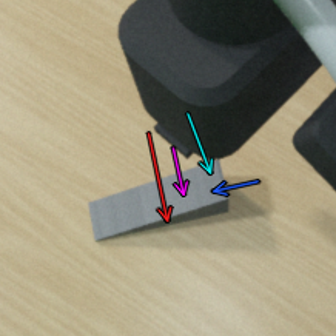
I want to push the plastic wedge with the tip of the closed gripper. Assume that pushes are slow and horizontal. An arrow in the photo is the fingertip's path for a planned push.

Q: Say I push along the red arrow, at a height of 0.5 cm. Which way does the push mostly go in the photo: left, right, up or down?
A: down

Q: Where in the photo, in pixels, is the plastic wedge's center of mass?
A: (175, 199)

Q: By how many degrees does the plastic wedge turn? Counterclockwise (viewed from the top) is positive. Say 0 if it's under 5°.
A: 36
